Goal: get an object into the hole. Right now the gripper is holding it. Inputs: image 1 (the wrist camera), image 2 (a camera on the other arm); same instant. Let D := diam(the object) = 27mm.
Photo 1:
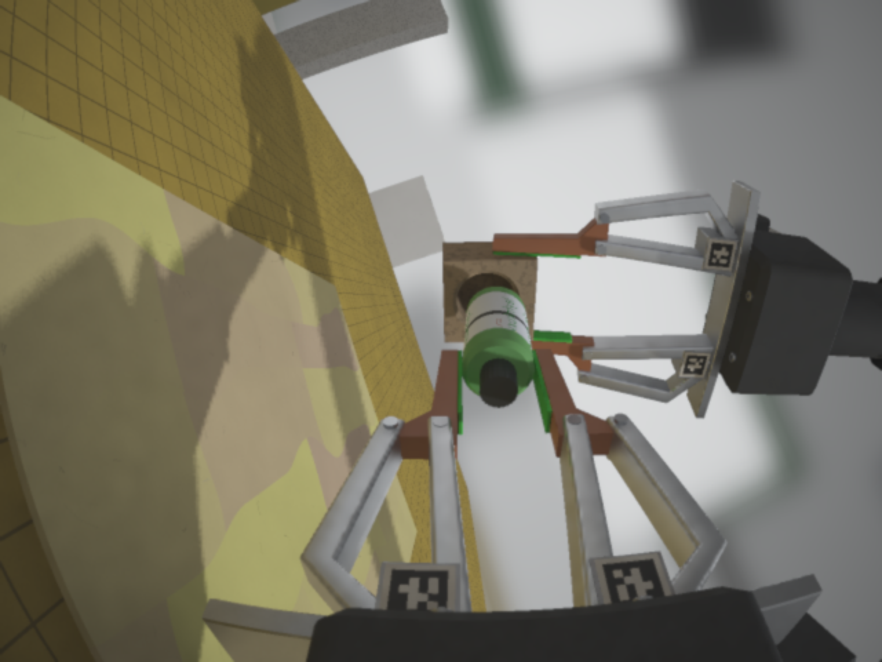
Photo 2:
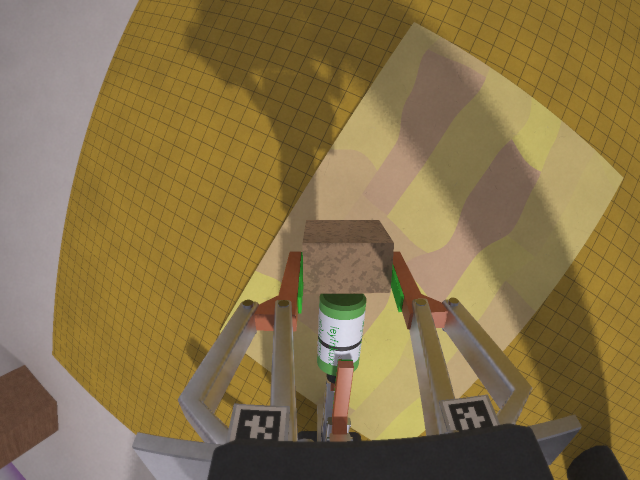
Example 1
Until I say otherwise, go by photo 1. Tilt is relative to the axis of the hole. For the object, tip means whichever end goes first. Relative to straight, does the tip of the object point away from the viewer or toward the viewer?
away

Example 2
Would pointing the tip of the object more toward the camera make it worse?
No

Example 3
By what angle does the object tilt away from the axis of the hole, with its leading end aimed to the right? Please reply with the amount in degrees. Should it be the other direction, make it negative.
4.3

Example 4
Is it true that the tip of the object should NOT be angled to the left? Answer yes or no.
no

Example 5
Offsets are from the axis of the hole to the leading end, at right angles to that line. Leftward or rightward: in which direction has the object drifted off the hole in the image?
Rightward
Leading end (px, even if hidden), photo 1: [495, 312]
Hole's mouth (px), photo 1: [486, 301]
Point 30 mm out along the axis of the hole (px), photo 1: [492, 332]
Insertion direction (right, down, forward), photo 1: [0.00, -0.49, 0.87]
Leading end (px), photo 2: [343, 295]
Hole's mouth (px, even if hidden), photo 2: [343, 275]
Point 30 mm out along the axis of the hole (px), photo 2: [342, 320]
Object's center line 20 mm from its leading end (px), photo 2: [341, 323]
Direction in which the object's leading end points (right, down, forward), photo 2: [0.03, -0.93, -0.38]
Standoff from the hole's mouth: 10.9 mm
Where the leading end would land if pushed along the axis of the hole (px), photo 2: [343, 277]
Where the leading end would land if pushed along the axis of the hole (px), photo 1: [493, 301]
